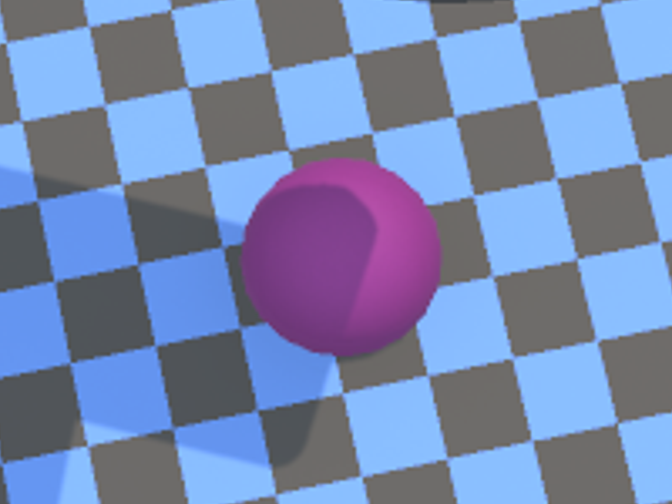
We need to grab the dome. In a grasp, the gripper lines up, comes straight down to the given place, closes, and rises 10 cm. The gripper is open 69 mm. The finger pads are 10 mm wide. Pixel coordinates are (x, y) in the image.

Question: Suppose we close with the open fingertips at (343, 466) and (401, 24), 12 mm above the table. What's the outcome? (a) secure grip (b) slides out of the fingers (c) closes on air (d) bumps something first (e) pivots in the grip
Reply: b
